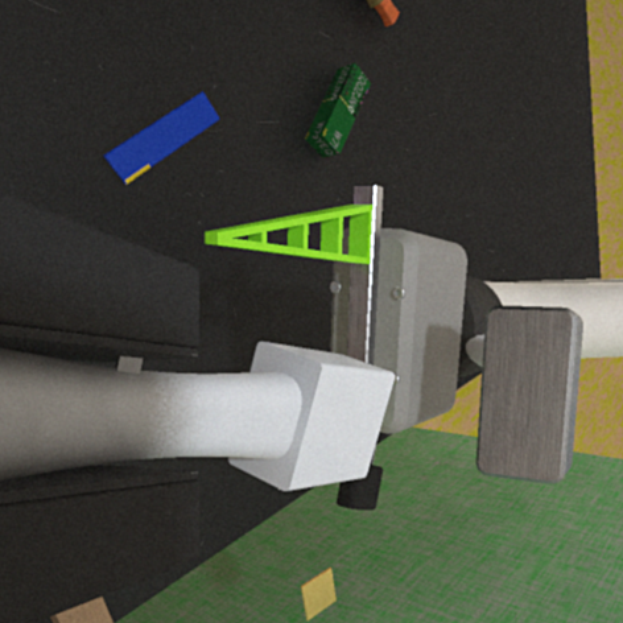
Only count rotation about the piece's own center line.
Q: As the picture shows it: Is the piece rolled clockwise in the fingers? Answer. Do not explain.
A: Yes
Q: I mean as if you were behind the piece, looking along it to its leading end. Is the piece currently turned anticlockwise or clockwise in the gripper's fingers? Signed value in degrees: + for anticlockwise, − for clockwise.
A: -19
